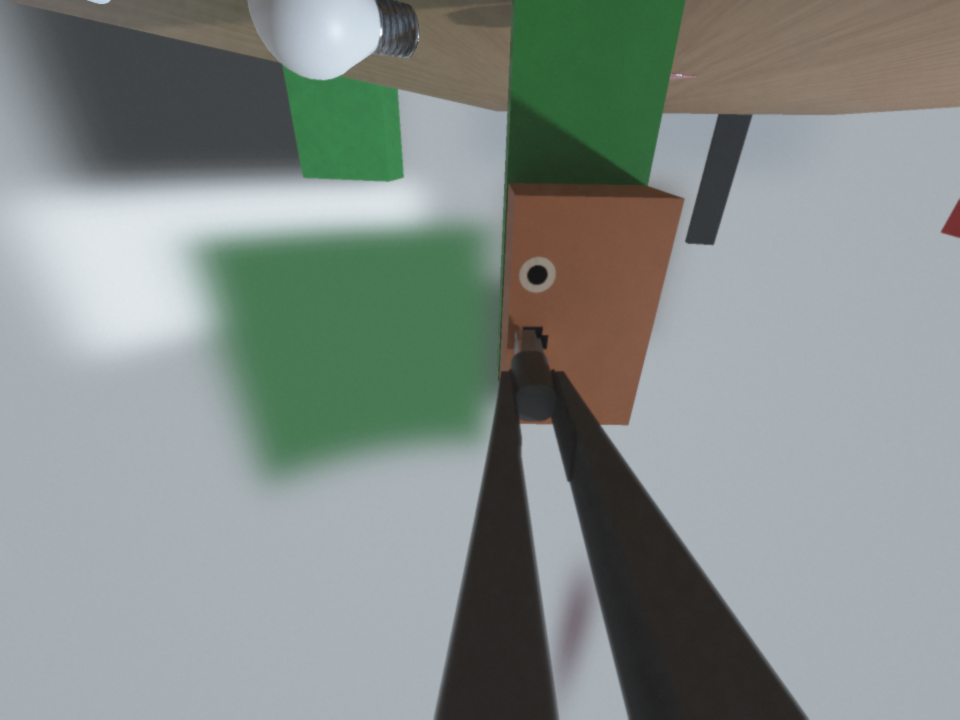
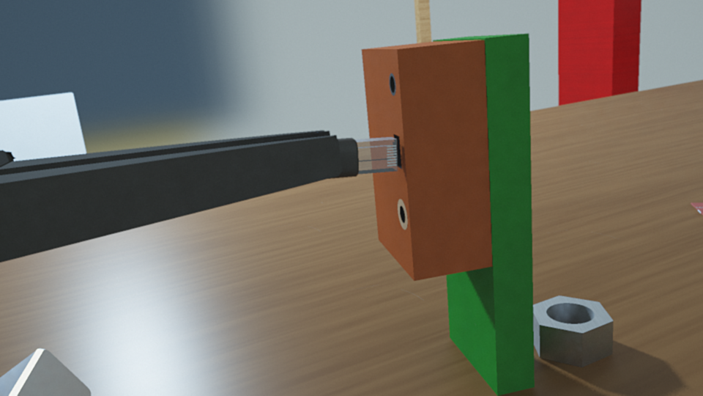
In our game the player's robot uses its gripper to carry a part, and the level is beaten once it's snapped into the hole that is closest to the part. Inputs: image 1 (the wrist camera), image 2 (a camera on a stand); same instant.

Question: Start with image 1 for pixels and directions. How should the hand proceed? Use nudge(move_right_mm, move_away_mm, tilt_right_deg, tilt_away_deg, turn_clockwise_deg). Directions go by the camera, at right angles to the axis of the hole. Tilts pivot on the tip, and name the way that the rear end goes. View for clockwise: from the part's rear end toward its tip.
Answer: nudge(2.7, 0.9, 1, -4, 1)

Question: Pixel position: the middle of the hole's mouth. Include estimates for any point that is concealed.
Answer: (531, 342)

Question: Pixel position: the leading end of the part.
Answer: (523, 344)

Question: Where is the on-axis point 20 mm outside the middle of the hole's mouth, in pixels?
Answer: (538, 371)

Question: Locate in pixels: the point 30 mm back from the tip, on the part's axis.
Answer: (533, 397)

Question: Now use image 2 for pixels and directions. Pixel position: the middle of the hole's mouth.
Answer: (397, 151)

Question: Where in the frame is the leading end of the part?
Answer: (395, 153)

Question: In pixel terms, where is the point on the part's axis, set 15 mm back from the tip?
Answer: (355, 156)

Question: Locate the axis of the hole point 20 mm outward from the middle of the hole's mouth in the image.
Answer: (345, 158)

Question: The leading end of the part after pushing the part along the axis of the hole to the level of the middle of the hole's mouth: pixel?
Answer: (400, 153)

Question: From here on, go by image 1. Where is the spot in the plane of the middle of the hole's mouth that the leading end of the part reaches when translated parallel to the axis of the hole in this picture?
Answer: (523, 341)
